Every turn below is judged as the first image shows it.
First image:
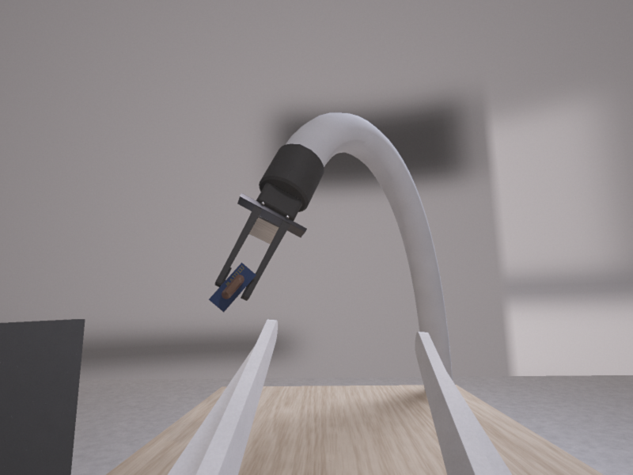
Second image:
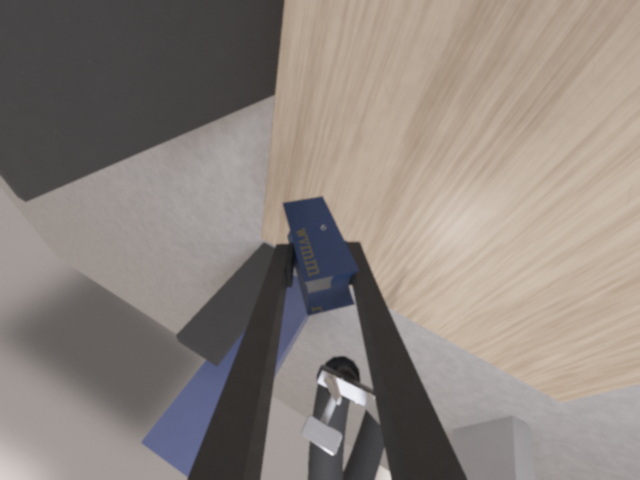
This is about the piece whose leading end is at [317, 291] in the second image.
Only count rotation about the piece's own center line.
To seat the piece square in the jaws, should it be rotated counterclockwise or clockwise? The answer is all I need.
Counterclockwise

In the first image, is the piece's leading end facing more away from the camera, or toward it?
Toward
